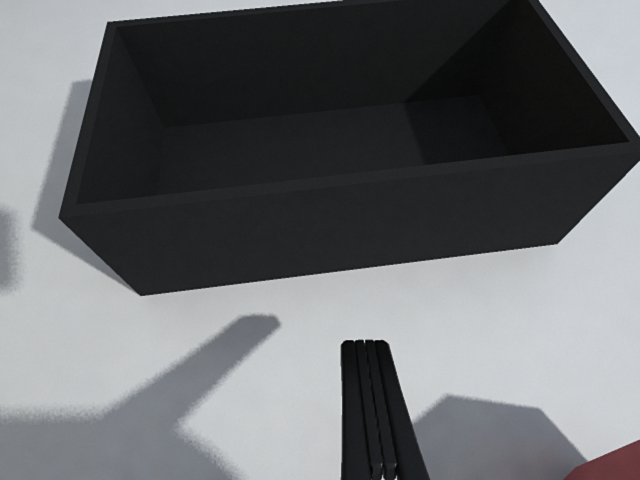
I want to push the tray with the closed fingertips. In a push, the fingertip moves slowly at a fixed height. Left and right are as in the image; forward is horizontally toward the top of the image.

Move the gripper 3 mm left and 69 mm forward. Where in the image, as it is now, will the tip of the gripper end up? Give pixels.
(345, 152)

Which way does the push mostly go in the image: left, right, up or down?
up

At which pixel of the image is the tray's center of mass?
(337, 148)

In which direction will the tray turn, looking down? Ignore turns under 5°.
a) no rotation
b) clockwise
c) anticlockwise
a
